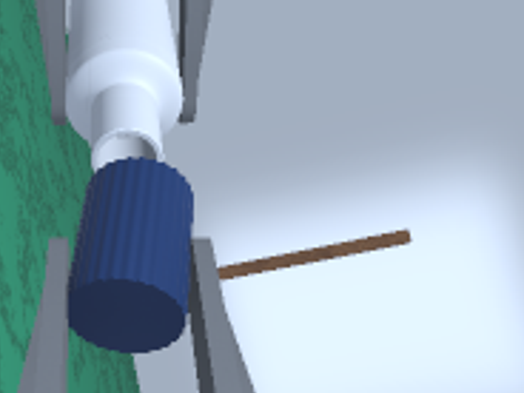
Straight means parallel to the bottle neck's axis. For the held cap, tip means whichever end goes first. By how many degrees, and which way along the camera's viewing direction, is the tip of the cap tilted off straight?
8° toward the camera
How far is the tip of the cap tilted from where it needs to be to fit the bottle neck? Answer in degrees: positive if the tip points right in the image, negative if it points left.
+8°
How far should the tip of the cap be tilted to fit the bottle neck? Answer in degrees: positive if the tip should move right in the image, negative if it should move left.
-8°
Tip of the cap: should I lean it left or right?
Left.
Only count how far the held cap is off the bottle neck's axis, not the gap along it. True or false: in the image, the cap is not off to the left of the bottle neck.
True
